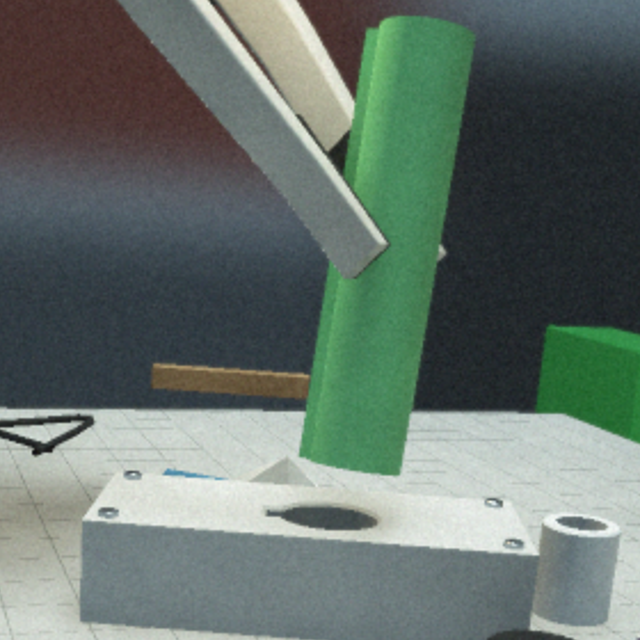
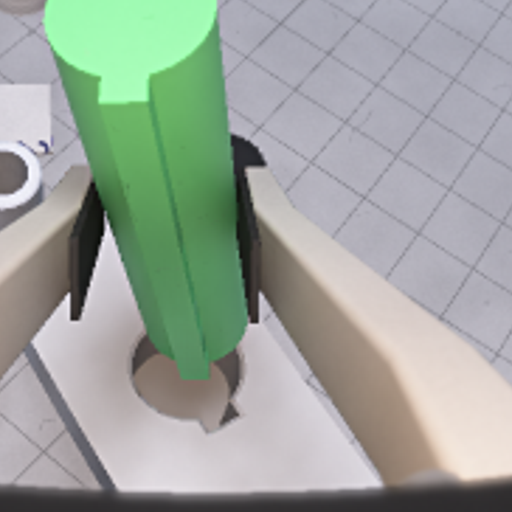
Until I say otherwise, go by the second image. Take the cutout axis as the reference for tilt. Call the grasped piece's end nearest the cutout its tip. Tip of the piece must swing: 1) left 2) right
1

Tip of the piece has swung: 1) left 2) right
2

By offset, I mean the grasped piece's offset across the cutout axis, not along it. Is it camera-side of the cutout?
No.

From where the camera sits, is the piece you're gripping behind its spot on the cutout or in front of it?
Behind

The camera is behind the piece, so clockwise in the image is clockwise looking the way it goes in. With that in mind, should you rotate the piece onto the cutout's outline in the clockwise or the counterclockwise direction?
Rotate it in the counterclockwise direction.

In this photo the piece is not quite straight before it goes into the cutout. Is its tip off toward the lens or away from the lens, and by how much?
Away from the lens, 3°
